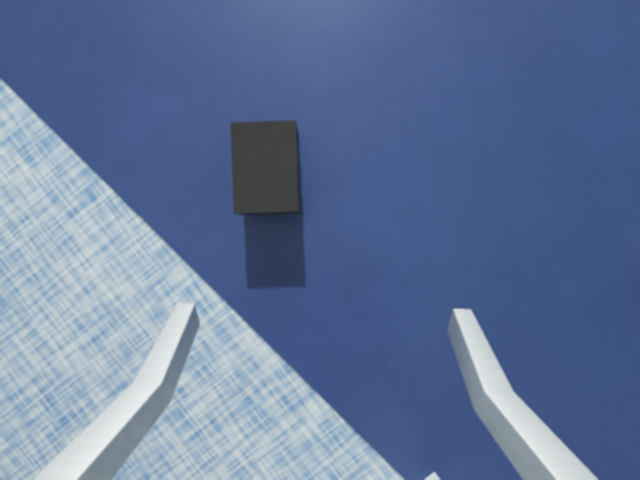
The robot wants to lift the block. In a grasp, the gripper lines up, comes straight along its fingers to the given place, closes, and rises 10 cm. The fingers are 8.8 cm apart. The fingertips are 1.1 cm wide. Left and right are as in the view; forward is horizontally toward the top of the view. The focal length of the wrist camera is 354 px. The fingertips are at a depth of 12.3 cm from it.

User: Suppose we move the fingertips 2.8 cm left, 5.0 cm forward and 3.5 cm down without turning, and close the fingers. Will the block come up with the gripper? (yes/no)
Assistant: yes
